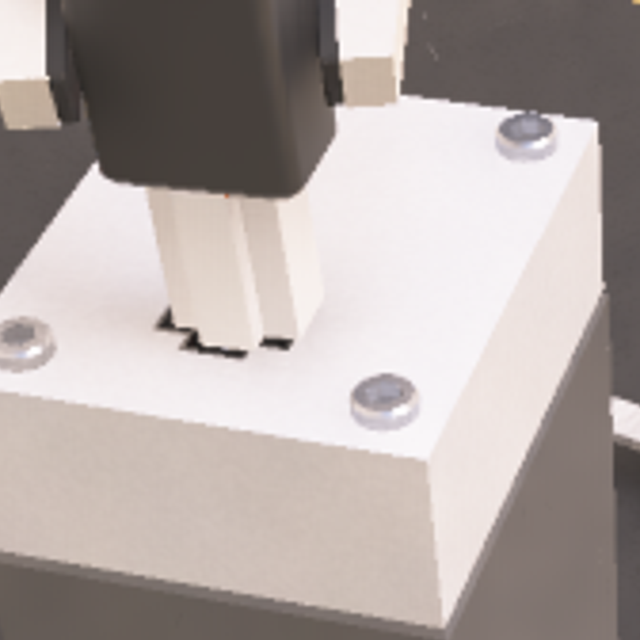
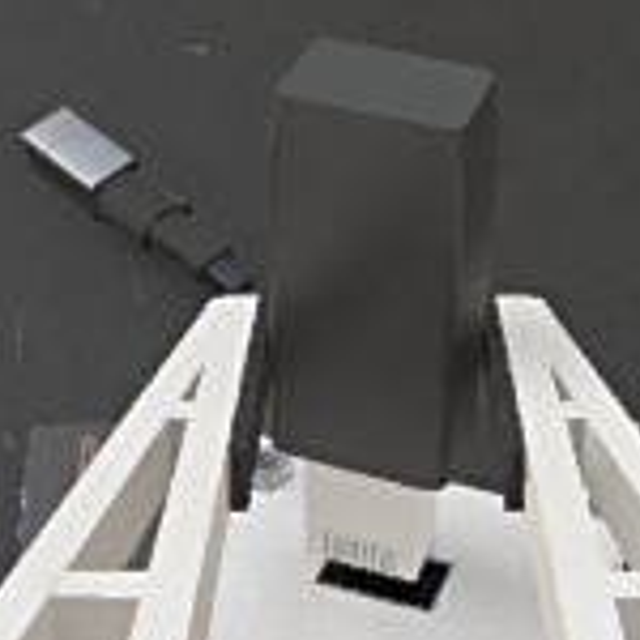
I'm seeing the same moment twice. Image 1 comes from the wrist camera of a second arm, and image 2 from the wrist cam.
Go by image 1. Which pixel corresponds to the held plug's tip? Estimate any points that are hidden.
(250, 313)
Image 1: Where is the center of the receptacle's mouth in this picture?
(235, 314)
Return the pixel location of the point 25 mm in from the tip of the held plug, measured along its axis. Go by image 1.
(199, 43)
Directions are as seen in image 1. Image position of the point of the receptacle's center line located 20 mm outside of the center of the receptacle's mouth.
(201, 108)
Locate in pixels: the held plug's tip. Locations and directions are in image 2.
(370, 546)
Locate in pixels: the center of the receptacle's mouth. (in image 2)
(385, 573)
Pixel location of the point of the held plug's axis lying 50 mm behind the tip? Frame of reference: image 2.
(384, 128)
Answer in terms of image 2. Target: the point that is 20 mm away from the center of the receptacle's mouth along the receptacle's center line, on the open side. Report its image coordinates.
(385, 424)
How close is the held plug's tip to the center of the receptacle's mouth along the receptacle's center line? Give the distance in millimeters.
1.6 mm
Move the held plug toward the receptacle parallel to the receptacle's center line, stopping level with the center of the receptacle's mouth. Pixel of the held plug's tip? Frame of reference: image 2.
(370, 557)
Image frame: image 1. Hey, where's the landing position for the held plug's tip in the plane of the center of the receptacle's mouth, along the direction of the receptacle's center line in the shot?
(252, 329)
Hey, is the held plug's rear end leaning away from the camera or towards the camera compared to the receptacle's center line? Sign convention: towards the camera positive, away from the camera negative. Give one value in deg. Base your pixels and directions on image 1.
-1
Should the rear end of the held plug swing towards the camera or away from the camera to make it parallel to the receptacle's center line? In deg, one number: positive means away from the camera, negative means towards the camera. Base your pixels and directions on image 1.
-1
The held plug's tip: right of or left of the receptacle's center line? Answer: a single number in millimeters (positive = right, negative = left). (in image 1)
1.3
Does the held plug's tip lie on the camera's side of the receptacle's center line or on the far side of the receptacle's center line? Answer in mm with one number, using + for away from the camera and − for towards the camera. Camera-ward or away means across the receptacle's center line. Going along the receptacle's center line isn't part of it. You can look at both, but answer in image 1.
-2.5
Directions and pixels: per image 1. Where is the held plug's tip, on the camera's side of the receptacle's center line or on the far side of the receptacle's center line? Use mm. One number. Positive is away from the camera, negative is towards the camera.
-2.5
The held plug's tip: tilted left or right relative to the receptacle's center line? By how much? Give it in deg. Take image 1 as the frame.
Right, 1°
